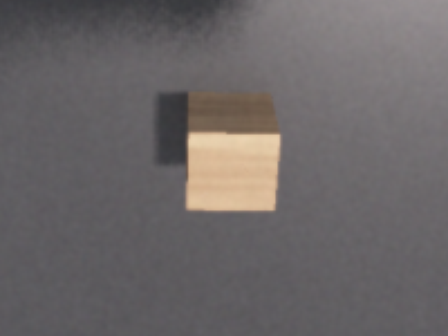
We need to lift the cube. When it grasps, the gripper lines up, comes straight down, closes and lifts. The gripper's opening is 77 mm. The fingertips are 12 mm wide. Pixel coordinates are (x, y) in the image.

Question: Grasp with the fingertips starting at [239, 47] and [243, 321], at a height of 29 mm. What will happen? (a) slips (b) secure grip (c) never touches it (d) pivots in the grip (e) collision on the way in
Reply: c
